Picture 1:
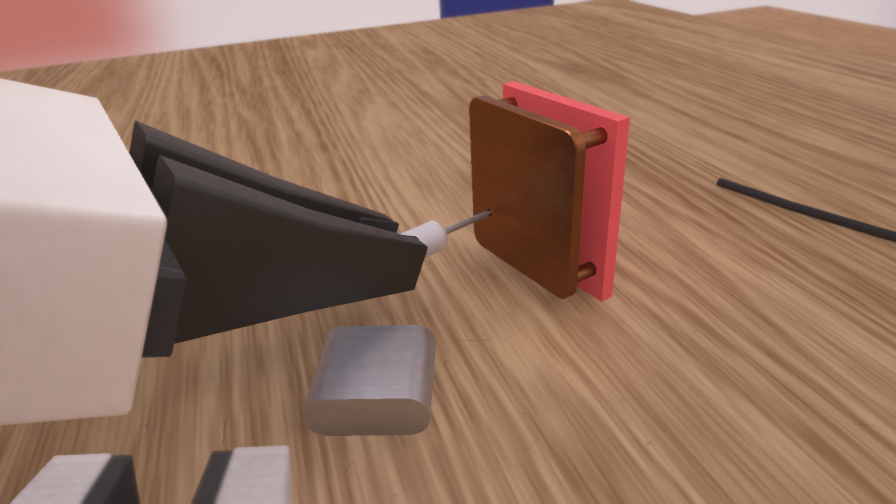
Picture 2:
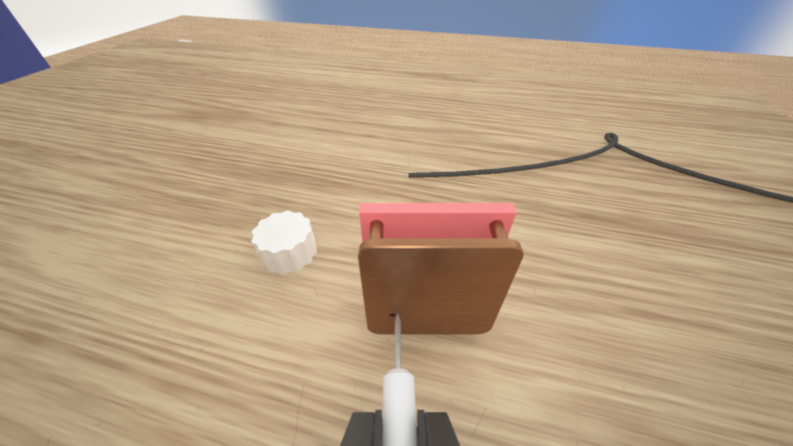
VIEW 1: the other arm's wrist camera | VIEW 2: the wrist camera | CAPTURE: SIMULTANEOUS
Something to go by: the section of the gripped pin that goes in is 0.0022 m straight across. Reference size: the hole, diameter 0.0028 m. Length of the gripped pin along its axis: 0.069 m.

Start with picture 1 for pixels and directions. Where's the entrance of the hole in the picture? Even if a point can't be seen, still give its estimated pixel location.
[489, 212]
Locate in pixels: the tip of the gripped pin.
[492, 211]
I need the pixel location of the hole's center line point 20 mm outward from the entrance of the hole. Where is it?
[443, 229]
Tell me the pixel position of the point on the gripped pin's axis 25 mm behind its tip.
[434, 236]
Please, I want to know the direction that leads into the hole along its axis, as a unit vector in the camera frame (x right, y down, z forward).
[0.83, -0.32, 0.45]
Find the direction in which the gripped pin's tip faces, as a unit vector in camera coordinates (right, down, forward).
[0.82, -0.37, 0.43]
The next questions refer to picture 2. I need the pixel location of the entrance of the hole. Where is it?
[392, 315]
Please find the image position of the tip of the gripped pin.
[397, 313]
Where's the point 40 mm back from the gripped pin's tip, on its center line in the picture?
[399, 432]
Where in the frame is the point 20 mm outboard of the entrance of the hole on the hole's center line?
[392, 365]
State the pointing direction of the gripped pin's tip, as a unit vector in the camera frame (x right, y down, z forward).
[-0.01, -0.74, 0.68]
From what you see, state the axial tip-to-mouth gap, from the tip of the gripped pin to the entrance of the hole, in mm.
0.2 mm
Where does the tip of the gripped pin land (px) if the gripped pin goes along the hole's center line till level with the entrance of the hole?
[397, 313]
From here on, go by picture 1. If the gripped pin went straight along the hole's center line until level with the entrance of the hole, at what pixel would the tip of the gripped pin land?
[492, 211]
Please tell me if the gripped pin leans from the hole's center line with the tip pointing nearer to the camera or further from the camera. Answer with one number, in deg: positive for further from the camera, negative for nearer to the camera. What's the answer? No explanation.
-1.1
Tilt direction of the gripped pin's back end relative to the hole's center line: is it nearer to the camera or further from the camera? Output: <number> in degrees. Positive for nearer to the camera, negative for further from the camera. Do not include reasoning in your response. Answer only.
-1.1
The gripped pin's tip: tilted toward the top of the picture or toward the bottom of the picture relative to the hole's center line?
Up
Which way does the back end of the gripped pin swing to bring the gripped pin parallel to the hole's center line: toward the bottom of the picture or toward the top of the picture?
Up
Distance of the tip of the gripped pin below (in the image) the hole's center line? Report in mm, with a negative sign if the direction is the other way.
-0.1
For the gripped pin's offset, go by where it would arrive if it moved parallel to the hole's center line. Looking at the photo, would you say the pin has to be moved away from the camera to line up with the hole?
Yes
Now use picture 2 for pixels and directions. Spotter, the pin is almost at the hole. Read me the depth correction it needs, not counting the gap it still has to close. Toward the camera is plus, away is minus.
-1.5 mm
